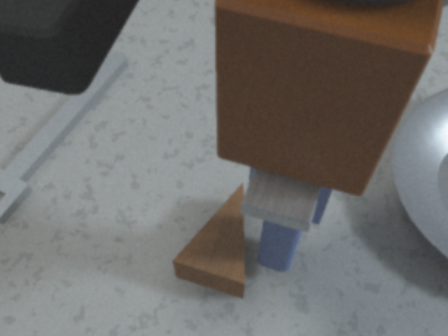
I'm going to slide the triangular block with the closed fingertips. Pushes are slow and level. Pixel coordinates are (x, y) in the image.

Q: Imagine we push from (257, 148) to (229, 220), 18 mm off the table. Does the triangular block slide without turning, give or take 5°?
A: Yes

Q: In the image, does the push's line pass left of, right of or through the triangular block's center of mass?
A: Through it

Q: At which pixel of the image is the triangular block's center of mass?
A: (220, 249)

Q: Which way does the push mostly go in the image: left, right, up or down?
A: down
